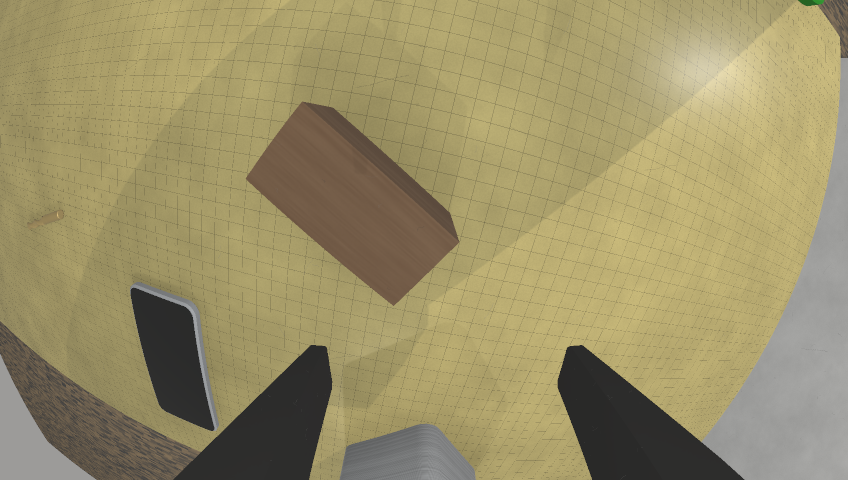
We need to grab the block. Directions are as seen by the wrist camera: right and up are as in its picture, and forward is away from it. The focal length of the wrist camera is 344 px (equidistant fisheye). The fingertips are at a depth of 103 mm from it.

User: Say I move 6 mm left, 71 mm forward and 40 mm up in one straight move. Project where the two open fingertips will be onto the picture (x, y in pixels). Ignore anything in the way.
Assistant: (354, 240) and (502, 243)

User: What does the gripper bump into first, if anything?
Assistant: The block

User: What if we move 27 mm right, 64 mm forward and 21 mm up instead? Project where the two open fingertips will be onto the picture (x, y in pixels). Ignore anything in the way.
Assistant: (416, 280) and (564, 280)

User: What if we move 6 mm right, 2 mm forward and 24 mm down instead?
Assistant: (353, 428) and (568, 422)

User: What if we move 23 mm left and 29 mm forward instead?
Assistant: (294, 337) and (480, 343)

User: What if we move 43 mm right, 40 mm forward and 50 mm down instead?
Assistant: (450, 434) and (598, 420)
